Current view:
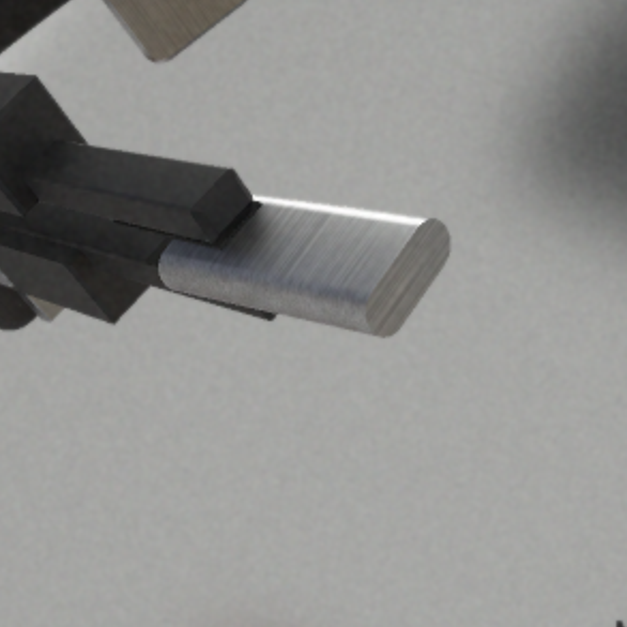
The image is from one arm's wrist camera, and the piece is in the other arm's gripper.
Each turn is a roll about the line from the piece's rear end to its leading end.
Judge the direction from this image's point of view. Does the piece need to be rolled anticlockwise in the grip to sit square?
No
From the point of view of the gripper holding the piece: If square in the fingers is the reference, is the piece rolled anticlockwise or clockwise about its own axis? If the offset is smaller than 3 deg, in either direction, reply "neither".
Clockwise
